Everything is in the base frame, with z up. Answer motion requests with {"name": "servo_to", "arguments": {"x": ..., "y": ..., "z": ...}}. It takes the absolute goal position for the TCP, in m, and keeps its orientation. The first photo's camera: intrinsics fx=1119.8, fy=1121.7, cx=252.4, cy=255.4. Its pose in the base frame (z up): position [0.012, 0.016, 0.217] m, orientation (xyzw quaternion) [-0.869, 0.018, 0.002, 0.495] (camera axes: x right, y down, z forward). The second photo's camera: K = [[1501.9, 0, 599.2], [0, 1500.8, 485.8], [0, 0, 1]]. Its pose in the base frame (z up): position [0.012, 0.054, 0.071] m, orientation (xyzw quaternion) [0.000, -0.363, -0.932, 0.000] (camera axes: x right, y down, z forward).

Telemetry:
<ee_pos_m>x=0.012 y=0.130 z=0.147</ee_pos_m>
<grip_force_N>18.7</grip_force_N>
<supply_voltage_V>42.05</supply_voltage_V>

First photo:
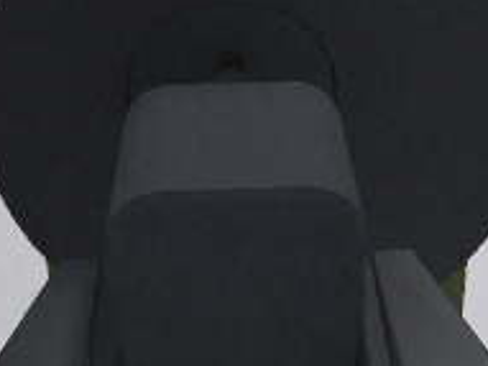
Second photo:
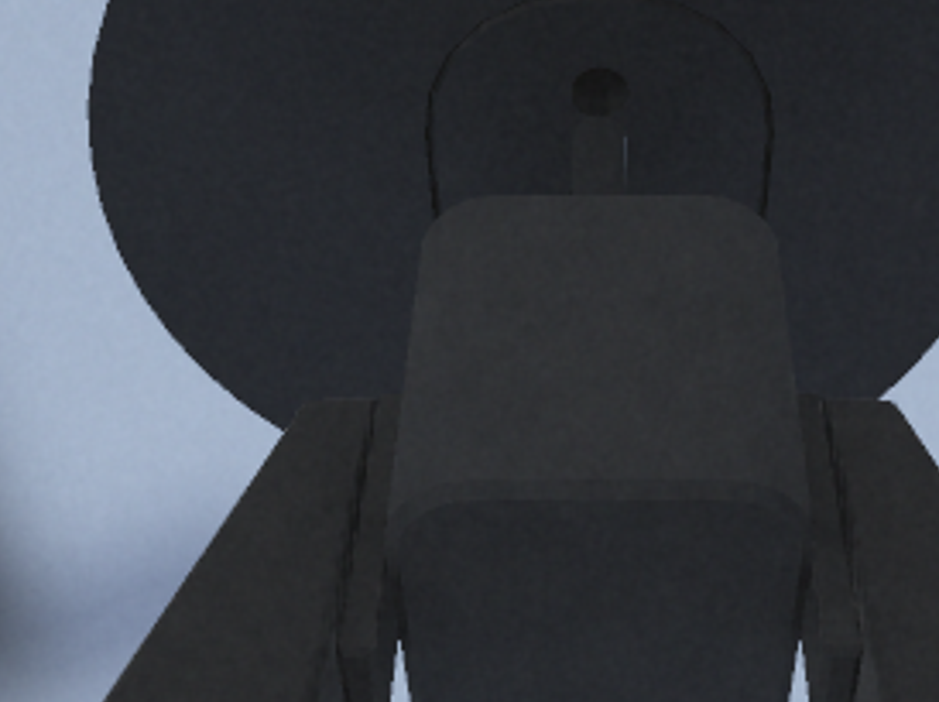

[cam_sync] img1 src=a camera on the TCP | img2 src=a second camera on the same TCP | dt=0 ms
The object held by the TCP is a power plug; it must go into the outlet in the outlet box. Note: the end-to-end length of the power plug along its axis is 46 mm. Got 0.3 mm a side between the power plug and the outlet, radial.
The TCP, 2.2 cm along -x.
{"name": "servo_to", "arguments": {"x": -0.010, "y": 0.130, "z": 0.147}}
